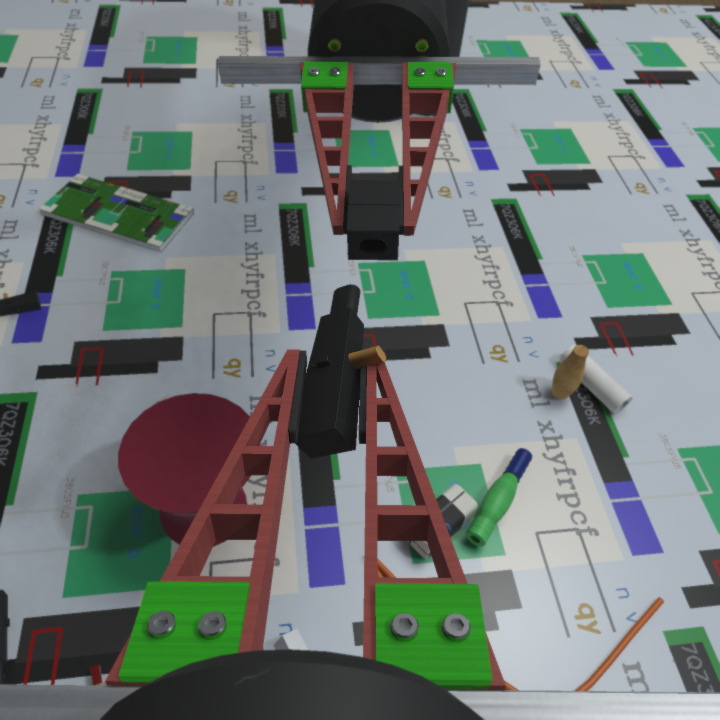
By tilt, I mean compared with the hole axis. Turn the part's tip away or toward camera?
toward
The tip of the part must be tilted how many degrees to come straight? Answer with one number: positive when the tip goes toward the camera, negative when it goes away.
+3°
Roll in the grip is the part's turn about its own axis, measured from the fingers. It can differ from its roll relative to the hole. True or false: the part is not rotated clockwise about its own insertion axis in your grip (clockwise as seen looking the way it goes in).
True
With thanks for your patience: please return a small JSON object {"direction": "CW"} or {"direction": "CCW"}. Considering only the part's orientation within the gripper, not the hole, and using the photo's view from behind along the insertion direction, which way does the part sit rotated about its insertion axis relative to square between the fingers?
{"direction": "CCW"}
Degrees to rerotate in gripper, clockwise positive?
+28°
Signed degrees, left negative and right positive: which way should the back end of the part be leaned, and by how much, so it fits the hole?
+4°
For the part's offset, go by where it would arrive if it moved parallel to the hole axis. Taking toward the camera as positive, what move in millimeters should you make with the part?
-11.2 mm
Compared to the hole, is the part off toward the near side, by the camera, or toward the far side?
Toward the near side, 11.2 mm.
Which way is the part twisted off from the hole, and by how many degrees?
Counterclockwise, 28°
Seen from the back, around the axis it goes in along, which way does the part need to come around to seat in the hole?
Clockwise
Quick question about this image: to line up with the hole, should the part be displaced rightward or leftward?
It should be displaced rightward.
